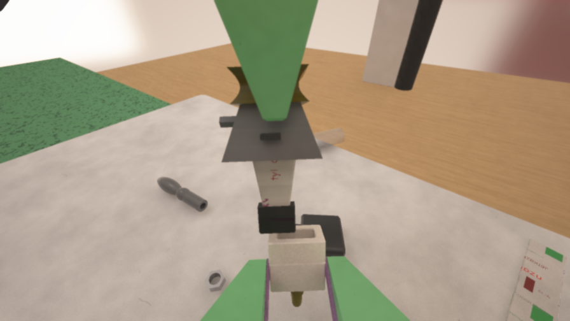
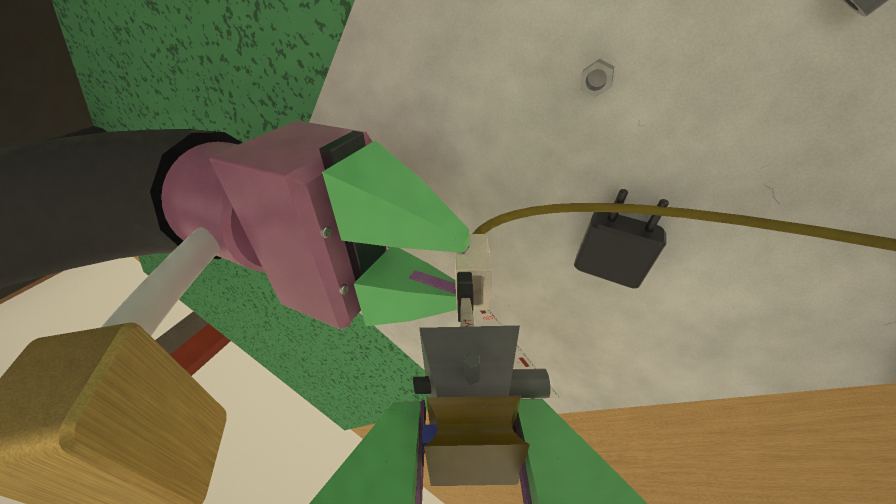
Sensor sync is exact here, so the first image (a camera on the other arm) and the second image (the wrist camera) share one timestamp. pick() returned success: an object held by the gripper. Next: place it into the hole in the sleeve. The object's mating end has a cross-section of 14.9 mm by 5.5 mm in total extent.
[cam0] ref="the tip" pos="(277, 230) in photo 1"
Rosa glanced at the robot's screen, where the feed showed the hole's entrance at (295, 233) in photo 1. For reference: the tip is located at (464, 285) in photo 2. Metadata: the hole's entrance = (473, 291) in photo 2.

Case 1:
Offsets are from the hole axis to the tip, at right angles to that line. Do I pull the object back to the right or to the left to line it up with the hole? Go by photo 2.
right
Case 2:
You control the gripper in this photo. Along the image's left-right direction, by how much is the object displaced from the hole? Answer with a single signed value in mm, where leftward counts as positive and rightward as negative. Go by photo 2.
+4 mm
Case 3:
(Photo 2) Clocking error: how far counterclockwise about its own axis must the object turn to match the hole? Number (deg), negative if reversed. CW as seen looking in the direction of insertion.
0
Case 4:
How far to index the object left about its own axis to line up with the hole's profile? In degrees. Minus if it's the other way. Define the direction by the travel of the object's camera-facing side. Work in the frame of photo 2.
0
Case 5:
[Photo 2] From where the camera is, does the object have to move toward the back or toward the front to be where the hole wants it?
back
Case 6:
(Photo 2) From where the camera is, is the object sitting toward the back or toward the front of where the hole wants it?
front
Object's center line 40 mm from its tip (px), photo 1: (273, 133)
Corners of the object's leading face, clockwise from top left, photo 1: (261, 227), (294, 226), (294, 232), (259, 234)
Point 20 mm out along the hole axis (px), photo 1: (294, 189)
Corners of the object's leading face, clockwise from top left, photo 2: (457, 272), (471, 271), (470, 298), (457, 298)
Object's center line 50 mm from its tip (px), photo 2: (472, 418)
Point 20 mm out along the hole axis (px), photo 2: (477, 331)
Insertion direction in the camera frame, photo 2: [-0.01, -0.63, 0.78]
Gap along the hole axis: 4 mm
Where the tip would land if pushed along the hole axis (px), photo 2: (463, 278)
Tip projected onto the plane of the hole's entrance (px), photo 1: (278, 239)
